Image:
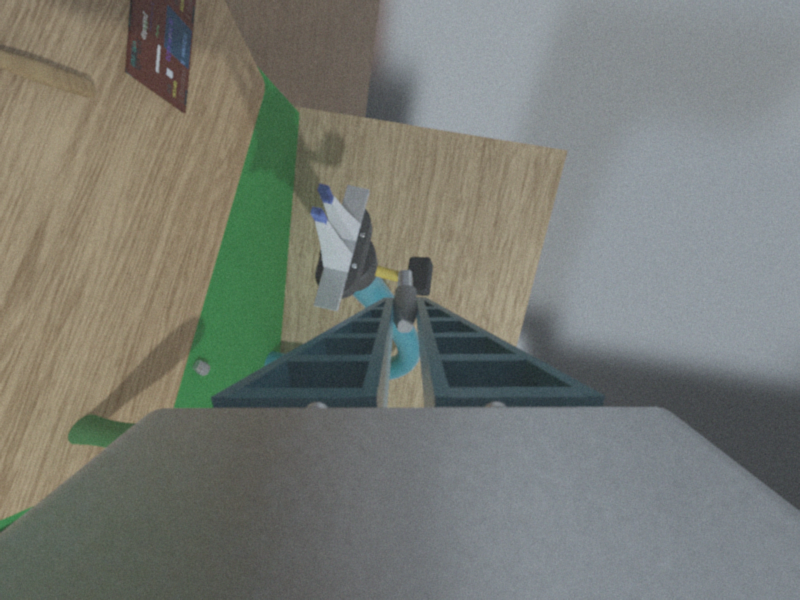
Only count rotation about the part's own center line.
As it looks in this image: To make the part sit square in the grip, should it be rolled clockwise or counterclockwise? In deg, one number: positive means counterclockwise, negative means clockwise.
6
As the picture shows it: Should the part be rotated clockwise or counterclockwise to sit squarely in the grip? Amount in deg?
Counterclockwise, 6°
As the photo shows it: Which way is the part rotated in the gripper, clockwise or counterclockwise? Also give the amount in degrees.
Clockwise, 6°
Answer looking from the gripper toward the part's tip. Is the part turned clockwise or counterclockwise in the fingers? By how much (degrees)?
Clockwise, 6°
